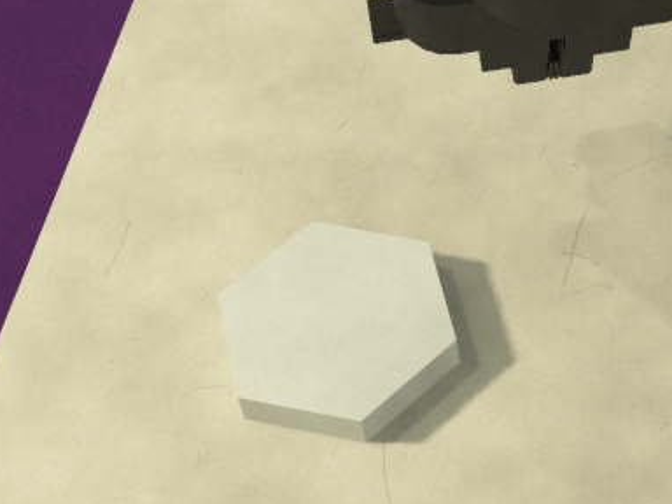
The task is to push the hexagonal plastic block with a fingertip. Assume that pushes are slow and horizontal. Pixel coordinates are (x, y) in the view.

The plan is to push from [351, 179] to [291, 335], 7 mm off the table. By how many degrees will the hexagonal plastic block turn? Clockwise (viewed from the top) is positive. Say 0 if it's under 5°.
-36
